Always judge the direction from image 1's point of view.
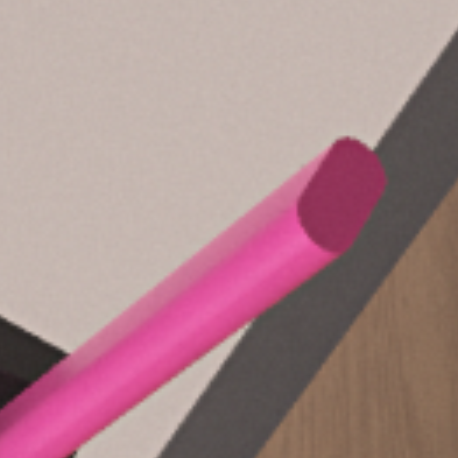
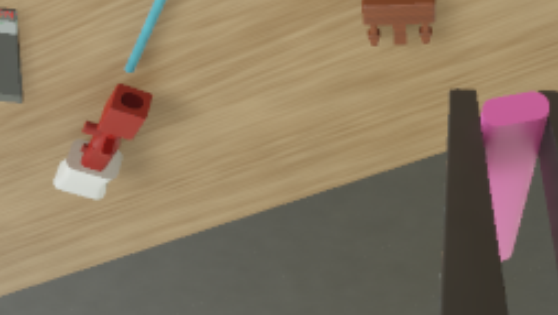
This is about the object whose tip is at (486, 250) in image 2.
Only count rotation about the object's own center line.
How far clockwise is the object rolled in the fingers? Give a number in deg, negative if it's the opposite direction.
12
